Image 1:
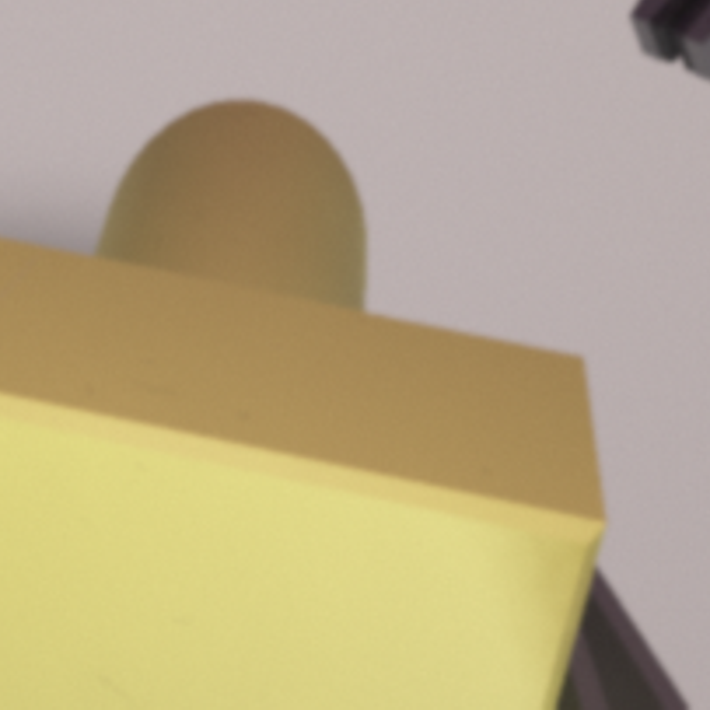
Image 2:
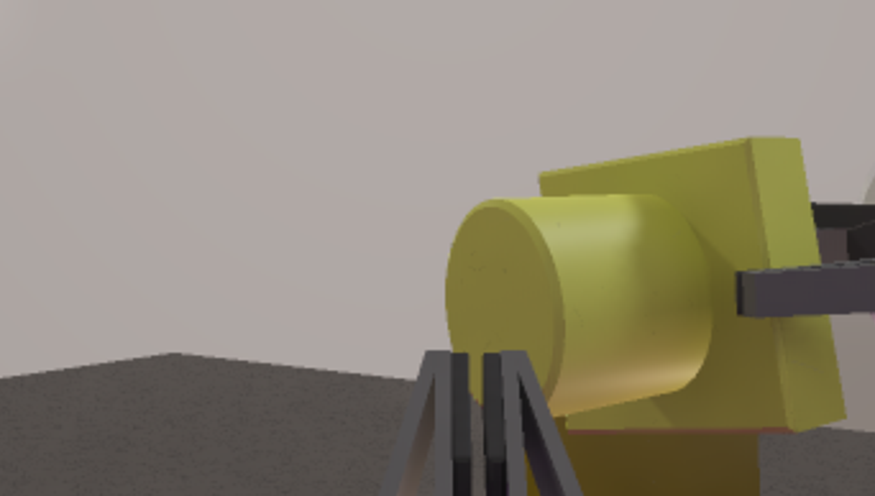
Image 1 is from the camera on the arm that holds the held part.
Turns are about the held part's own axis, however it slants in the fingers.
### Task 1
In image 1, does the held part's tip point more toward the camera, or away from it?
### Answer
away
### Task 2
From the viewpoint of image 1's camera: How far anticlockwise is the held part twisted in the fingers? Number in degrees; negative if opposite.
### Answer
-8
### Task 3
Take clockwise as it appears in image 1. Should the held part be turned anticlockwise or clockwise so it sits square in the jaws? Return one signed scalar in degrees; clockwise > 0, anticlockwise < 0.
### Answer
-8
